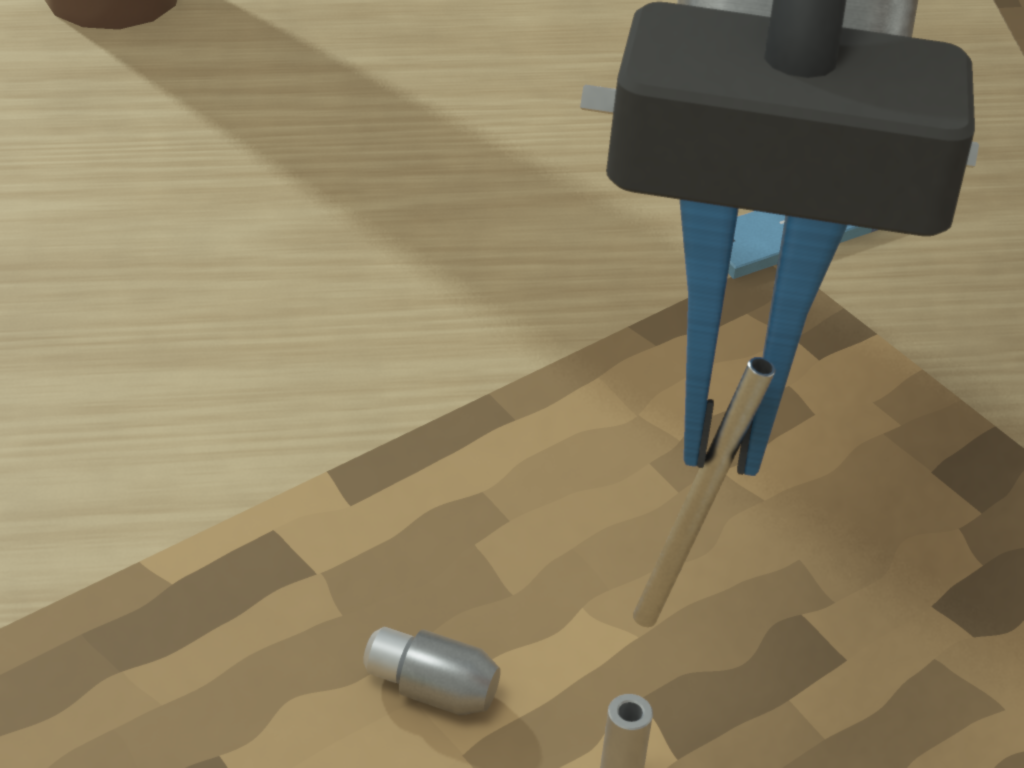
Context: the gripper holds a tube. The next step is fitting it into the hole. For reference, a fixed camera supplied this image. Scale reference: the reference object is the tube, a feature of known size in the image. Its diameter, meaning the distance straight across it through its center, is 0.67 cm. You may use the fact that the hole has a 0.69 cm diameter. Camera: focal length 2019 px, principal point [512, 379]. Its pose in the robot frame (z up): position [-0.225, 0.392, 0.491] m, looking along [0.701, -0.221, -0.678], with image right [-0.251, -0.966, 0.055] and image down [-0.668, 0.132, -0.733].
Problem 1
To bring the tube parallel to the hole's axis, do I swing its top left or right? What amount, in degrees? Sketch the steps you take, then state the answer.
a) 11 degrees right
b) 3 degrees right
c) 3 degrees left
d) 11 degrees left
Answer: Tip at [644, 617]
50 mm back along its center line: [702, 494]
If it were straight, that would be at [664, 487]
The difference has a component of 38.2 px right
At about 3.99 px/mm, that's 38.2 / 3.99 = 9.6 mm
Its top leans asin(9.6 / 50) = 11° that way, so its tip points left
Answer: d

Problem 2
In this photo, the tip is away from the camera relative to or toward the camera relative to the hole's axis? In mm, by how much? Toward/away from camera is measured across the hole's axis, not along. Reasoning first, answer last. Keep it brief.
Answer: Tip at [644, 617], hole at [630, 710]
Gap along the axis ≈ 38.7 mm
Pushed straight in, it lands at [631, 707]
Its miss has a component of 3.7 px away from the camera
Scale that way ≈ 2.82 px/mm
Offset = 3.7 / 2.82 = 1.3 mm
Answer: Away, 1.3 mm

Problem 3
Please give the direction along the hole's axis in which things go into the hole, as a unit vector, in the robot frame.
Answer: [0.00, 0.00, -1.00]

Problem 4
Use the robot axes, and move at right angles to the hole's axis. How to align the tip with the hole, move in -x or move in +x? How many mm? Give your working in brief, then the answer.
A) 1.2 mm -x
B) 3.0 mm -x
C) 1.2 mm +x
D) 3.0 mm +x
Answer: Move right ≈ 0.1 mm, along [-0.40, -0.91, 0.00]
Move away from the camera ≈ -1.3 mm, along [0.91, -0.40, 0.00]
x: 0.1 × -0.4 + -1.3 × 0.91 = -1.2 mm
Answer: A

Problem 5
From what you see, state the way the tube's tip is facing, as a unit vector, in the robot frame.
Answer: [0.07, 0.18, -0.98]
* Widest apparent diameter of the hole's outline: 25 px
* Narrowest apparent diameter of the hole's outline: 19 px
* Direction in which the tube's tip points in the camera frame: [-0.24, 0.70, 0.68]
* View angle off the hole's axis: 38 degrees
